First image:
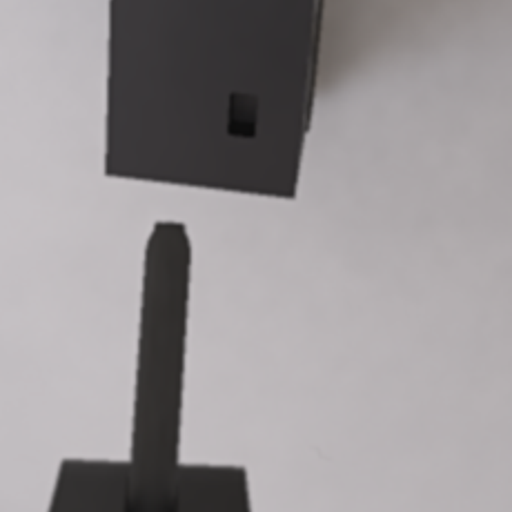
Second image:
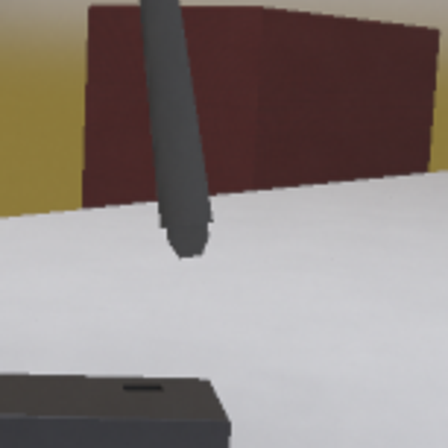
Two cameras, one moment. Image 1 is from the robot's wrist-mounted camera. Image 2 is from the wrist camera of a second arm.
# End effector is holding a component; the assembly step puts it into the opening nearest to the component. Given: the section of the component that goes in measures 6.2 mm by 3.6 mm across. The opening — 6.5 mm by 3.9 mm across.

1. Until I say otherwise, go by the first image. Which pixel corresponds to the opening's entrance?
(242, 115)

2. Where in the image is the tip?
(169, 238)

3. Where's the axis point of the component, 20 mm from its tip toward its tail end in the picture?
(163, 320)

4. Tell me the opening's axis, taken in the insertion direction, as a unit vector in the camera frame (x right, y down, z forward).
[0.13, -0.32, 0.94]

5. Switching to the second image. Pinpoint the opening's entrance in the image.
(142, 388)

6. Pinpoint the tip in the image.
(190, 257)

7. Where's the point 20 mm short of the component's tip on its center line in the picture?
(174, 128)

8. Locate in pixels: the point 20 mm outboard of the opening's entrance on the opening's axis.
(148, 265)

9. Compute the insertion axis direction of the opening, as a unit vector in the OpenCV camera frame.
[-0.04, 0.98, 0.18]

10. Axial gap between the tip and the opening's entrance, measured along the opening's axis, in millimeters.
22.3 mm

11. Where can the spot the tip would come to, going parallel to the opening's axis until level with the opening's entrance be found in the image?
(183, 397)

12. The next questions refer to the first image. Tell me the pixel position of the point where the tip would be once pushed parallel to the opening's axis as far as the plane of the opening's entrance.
(200, 151)

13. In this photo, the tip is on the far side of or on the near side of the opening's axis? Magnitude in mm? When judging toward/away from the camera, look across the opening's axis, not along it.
far side, 7.2 mm

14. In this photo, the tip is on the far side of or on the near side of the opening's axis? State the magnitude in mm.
far side, 7.2 mm

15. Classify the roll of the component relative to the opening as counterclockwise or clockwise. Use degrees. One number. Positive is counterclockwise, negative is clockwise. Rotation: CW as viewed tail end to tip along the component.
0

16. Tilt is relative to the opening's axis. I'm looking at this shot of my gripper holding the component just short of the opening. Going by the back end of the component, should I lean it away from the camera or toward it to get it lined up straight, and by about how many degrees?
Away from the camera, 11°

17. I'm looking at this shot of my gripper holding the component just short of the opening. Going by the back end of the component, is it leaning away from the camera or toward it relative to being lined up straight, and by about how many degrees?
Toward the camera, 11°

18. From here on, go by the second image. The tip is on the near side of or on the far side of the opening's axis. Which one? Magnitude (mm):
near side, 4.8 mm
